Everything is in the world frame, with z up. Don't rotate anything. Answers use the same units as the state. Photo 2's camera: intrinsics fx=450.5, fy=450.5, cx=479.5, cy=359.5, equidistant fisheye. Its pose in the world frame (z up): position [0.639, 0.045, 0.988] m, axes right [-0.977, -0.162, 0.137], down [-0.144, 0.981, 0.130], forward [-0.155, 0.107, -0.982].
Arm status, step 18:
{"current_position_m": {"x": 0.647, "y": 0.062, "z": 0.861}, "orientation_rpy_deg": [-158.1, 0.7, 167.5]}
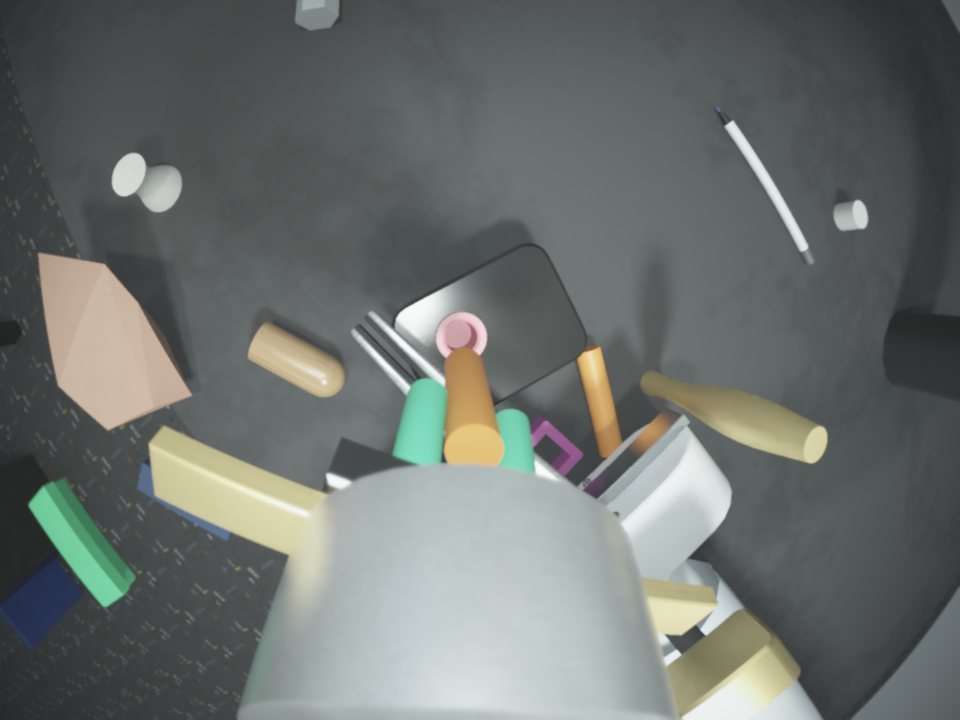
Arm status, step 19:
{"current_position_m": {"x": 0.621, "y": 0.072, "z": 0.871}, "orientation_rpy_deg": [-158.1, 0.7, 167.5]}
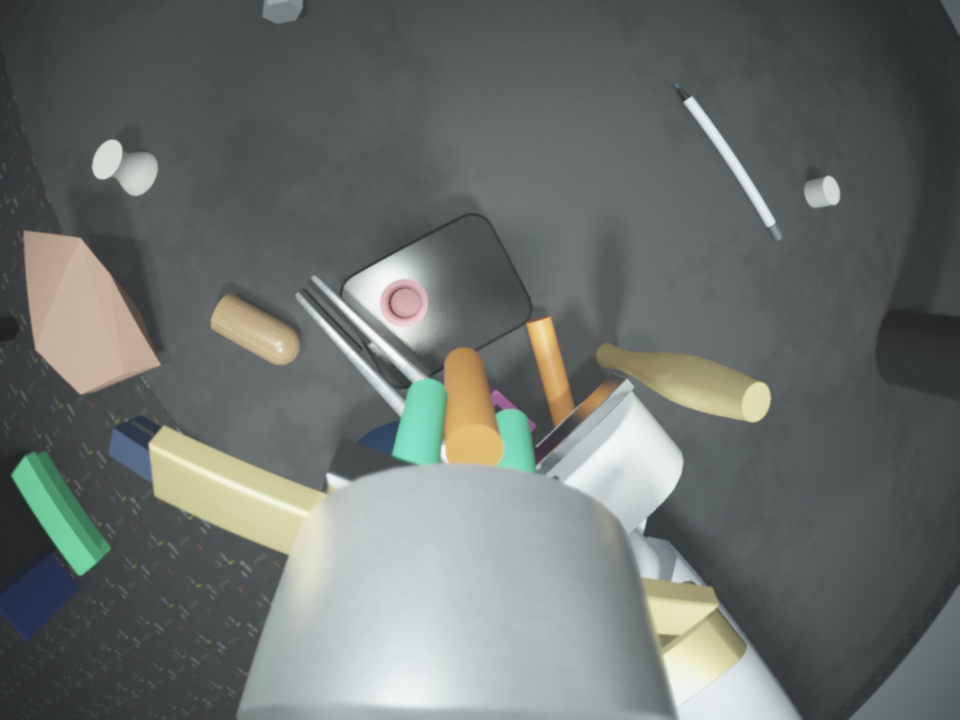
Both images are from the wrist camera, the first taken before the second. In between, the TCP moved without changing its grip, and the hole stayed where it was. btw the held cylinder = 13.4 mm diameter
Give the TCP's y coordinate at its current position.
0.072
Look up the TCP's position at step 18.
{"x": 0.647, "y": 0.062, "z": 0.861}
